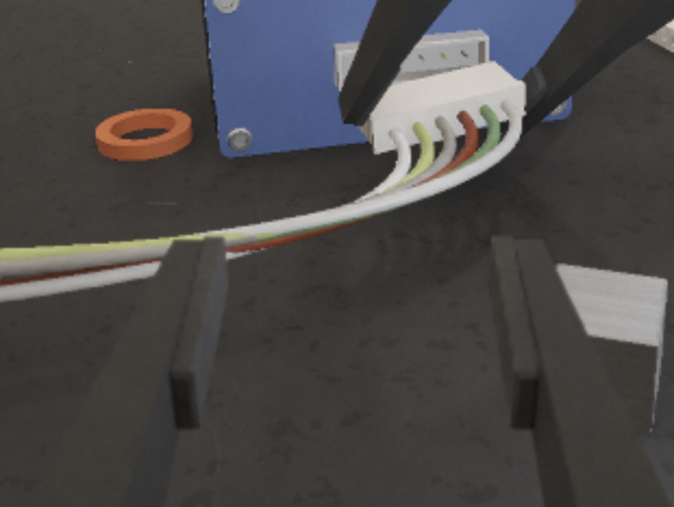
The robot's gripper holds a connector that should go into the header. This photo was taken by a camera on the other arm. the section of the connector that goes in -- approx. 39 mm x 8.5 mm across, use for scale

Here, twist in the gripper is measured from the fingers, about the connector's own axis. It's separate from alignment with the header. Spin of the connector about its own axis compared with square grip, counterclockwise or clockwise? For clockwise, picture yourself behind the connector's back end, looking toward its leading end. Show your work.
Across its leading end, its midline runs from [354, 109] to [493, 75]
Square in the fingers, that would run from [357, 83] to [489, 100]
So it's rolled about 21° counterclockwise
So: Counterclockwise
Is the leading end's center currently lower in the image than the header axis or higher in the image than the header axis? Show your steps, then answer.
Leading end at [425, 91], header at [414, 64]
Gap along the axis ≈ 13.3 mm
Pushed straight in, it lands at [413, 74]
Its miss has a component of 10.1 px down in the image
Scale that way ≈ 3.51 px/mm
Offset = 10.1 / 3.51 = 2.9 mm
So: Lower
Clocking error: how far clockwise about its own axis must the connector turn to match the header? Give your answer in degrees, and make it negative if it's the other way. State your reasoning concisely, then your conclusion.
Across its leading end, its midline runs from [354, 109] to [493, 75]
Matched to the header, that would run from [354, 105] to [493, 79]
So it's rolled about 3° counterclockwise
So: 3
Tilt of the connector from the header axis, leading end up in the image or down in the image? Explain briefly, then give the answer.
Leading end at [425, 91]
10 mm back along its center line: [441, 108]
If it were straight, that would be at [435, 106]
The difference has a component of 3.2 px down in the image
At about 3.75 px/mm, that's 3.2 / 3.75 = 0.9 mm
Its back end leans asin(0.9 / 10) = 5° that way, so its leading end points up in the image
So: Up
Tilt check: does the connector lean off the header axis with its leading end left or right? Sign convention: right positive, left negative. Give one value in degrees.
-10
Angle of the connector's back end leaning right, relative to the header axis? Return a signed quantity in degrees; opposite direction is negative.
10
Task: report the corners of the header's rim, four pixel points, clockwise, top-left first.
[340, 55], [485, 41], [485, 72], [342, 87]
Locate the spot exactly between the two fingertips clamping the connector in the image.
[428, 123]
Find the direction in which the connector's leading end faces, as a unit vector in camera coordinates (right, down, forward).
[-0.36, -0.42, 0.83]
